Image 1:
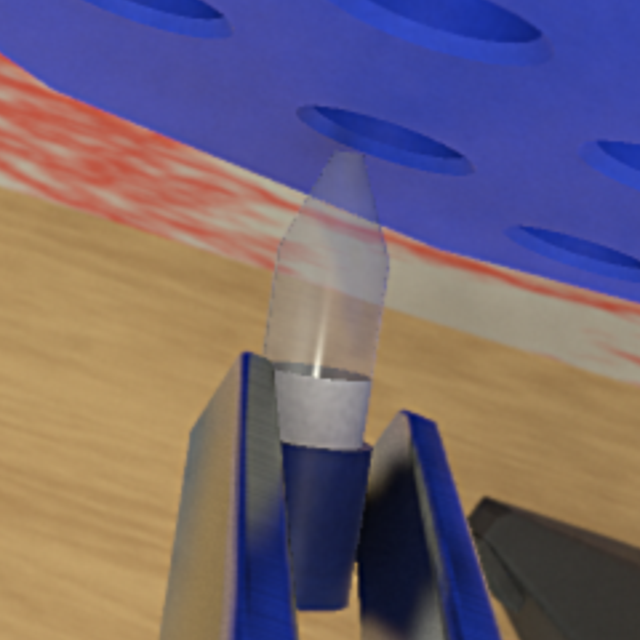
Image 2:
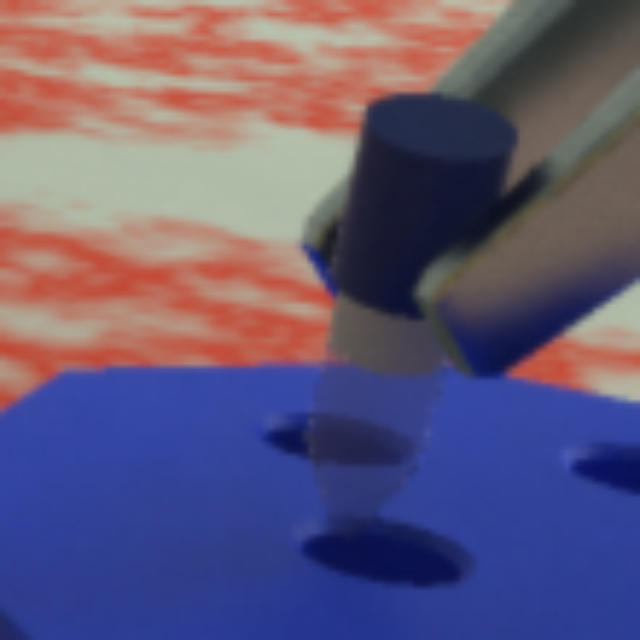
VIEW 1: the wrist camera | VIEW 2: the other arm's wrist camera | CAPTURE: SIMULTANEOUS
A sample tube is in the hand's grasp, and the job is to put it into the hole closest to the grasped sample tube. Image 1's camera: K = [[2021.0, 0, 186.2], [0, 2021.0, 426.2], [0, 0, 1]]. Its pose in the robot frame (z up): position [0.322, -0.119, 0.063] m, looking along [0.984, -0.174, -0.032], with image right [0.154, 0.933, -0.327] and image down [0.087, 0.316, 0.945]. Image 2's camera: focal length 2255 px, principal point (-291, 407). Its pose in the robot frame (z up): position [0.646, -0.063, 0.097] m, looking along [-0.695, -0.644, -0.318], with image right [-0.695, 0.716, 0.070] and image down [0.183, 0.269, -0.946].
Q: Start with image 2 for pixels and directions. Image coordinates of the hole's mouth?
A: (382, 549)

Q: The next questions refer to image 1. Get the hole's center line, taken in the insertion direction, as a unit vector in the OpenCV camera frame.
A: [0.33, -0.94, 0.03]

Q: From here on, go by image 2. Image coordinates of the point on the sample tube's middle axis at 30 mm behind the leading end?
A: (421, 207)

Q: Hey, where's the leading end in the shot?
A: (344, 529)

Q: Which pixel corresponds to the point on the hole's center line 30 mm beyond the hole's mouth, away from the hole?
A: (445, 194)

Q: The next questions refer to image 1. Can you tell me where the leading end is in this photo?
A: (349, 152)

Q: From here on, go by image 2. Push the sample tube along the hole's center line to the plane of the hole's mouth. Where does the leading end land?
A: (341, 544)

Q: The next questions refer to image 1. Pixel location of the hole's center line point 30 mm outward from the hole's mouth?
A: (262, 497)

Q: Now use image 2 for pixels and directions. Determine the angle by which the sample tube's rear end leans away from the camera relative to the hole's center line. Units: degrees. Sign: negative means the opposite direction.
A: -15

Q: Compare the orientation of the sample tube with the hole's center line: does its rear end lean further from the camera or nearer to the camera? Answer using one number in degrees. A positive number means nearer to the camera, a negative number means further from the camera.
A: 15

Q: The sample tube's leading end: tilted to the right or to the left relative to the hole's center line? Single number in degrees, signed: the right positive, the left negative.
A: -3

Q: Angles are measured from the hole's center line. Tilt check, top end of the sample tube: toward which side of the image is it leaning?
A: Right

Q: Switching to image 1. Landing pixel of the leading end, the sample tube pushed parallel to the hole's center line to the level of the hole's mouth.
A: (354, 136)

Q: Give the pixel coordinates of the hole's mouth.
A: (385, 141)

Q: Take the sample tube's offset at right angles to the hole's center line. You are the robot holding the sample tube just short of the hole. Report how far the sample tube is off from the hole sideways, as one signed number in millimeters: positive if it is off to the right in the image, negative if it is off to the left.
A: -2 mm

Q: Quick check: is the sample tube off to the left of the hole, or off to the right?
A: It's off to the left.
